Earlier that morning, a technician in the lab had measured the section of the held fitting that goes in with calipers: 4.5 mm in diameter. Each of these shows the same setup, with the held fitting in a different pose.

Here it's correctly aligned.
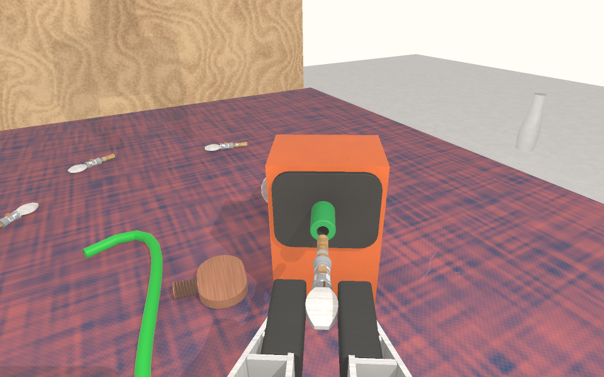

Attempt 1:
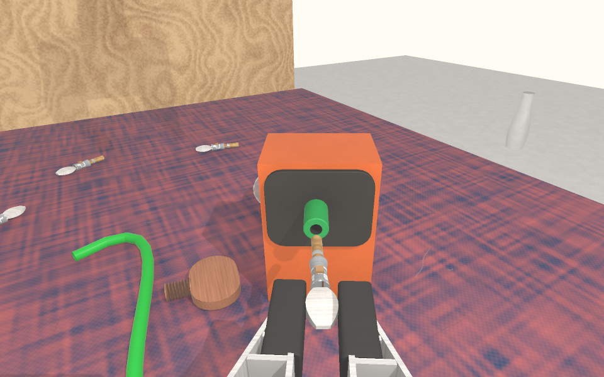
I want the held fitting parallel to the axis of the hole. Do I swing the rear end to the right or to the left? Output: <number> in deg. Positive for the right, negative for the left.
-3
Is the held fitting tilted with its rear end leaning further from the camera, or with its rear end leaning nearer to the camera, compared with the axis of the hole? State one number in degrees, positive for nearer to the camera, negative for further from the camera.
0
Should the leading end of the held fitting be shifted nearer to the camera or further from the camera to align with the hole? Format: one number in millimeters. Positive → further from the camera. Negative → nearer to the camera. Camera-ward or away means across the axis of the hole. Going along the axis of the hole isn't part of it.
-2
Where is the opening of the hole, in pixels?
(316, 229)
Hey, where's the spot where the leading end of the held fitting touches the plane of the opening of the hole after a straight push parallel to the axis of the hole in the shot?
(316, 232)
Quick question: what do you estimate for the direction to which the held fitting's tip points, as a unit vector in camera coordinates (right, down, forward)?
[-0.02, -0.46, 0.89]

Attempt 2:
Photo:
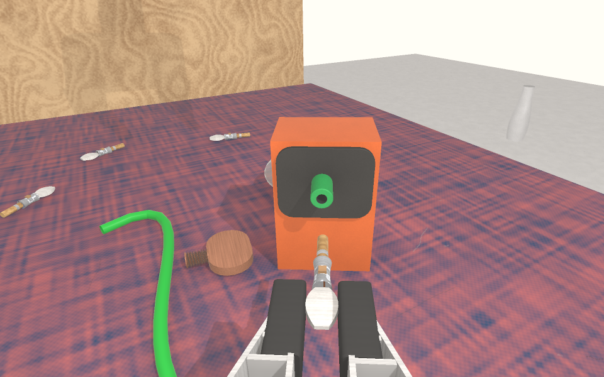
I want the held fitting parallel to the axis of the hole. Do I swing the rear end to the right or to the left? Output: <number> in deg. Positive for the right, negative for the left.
0
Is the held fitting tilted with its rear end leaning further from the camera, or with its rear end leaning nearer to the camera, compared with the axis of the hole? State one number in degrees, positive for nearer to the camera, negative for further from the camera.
0
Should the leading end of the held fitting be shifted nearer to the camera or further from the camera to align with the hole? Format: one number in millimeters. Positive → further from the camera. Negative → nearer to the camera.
-3
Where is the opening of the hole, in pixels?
(321, 199)
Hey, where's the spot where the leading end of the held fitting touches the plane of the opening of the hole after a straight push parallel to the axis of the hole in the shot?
(323, 204)
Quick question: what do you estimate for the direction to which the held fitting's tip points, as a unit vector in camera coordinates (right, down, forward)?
[0.05, -0.47, 0.88]

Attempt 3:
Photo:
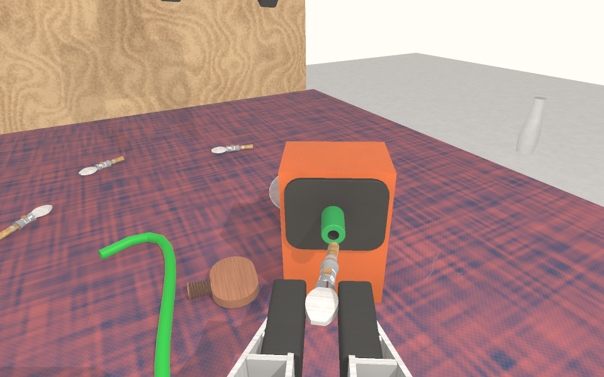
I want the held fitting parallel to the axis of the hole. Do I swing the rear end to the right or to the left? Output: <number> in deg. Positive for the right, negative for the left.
7
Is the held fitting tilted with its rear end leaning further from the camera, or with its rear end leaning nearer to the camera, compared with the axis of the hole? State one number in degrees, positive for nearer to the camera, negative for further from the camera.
7
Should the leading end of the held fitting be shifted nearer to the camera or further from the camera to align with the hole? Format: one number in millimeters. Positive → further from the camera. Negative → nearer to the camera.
3
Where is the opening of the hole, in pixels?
(333, 235)
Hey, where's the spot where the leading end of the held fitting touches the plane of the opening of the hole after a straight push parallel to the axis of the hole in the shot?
(333, 229)
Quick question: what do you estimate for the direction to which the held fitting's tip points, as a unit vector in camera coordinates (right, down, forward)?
[0.18, -0.36, 0.91]

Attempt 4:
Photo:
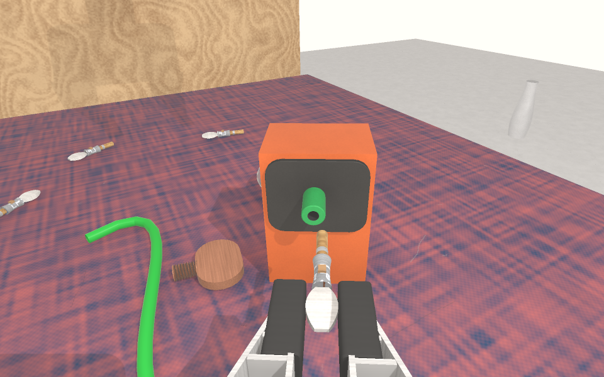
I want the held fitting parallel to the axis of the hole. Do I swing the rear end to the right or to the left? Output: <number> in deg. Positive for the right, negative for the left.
0
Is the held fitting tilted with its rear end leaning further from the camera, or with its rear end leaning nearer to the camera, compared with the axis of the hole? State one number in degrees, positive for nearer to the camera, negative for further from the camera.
-3
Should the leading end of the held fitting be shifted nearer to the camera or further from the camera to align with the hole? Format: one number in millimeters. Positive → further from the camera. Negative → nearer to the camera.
2
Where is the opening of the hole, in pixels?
(313, 216)
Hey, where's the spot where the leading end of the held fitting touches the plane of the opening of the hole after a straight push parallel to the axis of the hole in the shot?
(322, 212)
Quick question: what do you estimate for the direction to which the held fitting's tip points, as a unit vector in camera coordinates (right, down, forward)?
[0.04, -0.54, 0.84]

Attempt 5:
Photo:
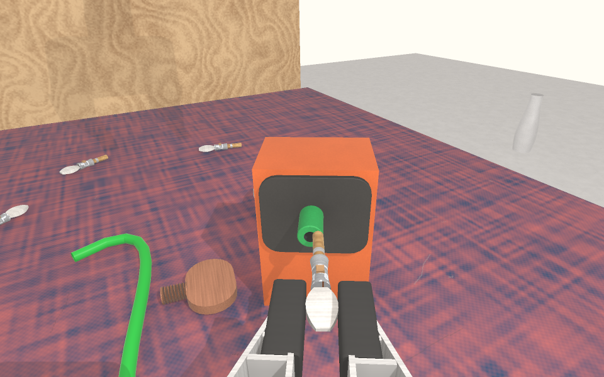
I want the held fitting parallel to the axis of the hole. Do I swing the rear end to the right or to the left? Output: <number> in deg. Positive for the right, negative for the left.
-3
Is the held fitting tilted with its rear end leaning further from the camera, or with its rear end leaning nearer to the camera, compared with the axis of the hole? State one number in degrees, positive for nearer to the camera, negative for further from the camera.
-3
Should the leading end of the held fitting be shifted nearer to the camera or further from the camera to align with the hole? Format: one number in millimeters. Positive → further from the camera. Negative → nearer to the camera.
2
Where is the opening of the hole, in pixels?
(310, 237)
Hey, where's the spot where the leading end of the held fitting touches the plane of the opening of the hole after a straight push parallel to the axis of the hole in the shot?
(317, 233)
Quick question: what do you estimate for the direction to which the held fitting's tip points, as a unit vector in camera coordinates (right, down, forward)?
[0.00, -0.53, 0.85]

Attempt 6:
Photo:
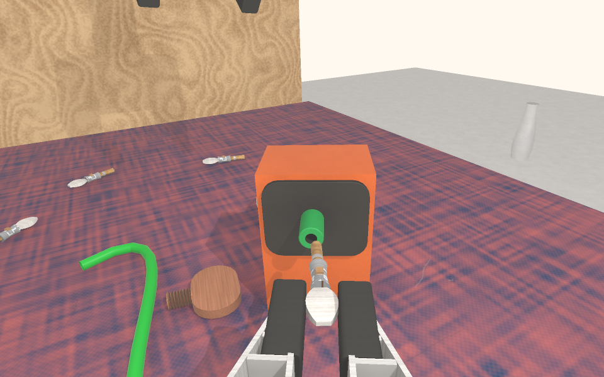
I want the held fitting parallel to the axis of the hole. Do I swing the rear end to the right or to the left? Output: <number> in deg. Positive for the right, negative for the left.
-4
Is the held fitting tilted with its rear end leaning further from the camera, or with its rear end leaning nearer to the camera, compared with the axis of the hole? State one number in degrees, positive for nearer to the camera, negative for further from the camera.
4
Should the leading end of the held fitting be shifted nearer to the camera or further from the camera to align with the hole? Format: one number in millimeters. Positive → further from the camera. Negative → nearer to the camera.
1
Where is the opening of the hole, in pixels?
(311, 238)
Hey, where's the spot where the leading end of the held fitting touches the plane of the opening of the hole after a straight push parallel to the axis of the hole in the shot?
(316, 237)
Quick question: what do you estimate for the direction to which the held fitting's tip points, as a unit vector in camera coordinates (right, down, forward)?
[-0.02, -0.38, 0.93]

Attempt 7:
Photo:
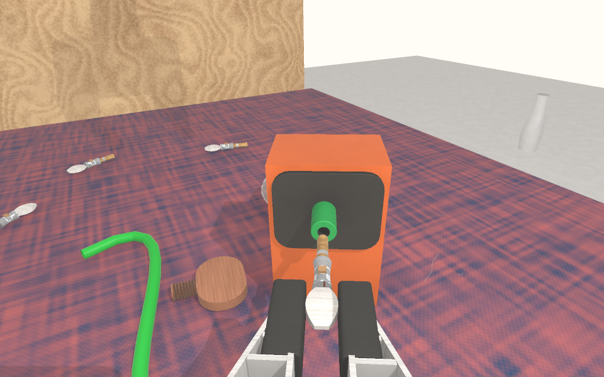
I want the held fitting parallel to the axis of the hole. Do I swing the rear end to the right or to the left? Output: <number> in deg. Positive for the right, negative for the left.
0
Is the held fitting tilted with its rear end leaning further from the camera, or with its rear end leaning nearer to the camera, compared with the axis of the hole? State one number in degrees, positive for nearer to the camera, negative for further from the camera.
0
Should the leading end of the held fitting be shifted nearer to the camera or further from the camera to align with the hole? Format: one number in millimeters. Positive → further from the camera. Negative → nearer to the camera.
-1
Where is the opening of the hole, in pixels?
(323, 232)
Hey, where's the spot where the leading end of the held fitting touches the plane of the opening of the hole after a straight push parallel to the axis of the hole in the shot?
(322, 235)
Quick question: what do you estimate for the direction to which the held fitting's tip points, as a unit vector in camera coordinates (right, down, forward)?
[0.05, -0.47, 0.88]
